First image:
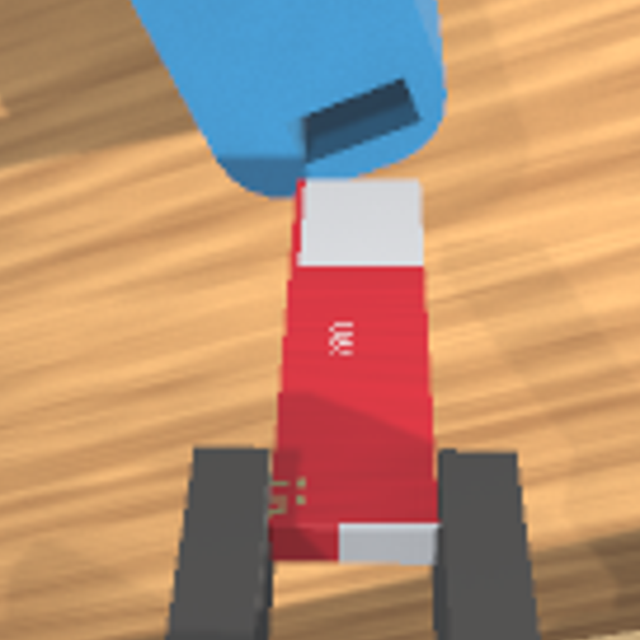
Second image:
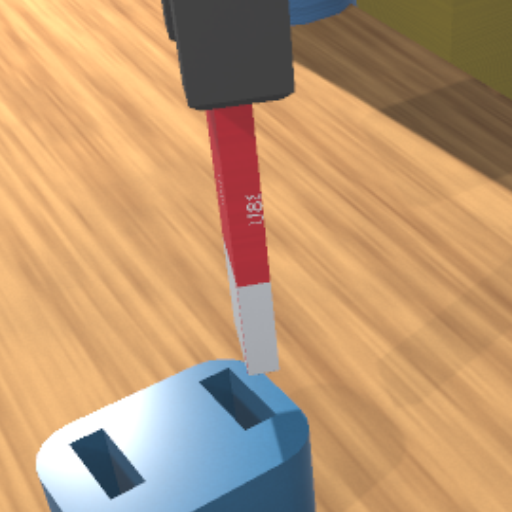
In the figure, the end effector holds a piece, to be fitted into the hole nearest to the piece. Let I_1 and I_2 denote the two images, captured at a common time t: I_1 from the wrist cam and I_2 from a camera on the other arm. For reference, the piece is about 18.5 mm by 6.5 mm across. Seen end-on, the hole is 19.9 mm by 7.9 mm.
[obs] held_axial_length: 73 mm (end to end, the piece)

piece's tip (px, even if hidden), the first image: (357, 197)
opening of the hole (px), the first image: (352, 122)
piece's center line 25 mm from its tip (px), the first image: (356, 293)
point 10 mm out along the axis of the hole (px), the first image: (352, 154)
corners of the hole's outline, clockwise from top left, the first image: (284, 123), (403, 77), (421, 121), (304, 165)
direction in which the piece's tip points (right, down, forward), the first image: [0.05, -0.70, 0.71]
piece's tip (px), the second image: (256, 347)
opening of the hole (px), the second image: (236, 397)
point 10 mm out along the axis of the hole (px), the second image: (231, 363)
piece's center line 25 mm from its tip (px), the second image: (244, 250)
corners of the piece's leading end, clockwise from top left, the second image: (237, 325), (261, 320), (276, 370), (250, 375)
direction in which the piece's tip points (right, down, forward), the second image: [0.03, 0.75, 0.67]
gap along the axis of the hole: 12.5 mm
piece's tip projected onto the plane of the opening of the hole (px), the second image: (261, 390)
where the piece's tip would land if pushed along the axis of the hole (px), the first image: (358, 155)

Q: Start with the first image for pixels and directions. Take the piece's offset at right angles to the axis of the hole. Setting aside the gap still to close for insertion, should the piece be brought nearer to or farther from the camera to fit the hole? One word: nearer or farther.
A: nearer

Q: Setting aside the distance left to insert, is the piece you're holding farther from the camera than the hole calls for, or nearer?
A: Farther

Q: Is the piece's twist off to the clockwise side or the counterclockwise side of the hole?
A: clockwise

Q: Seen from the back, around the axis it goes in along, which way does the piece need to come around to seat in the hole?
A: Counterclockwise

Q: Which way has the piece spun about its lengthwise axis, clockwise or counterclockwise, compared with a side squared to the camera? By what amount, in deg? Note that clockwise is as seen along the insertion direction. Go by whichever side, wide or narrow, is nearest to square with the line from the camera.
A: 0°

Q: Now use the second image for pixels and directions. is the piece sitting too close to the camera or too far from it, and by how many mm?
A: too far from the camera, 1.4 mm

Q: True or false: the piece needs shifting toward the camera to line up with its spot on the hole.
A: True

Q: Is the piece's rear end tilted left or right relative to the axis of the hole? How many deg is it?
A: 0°
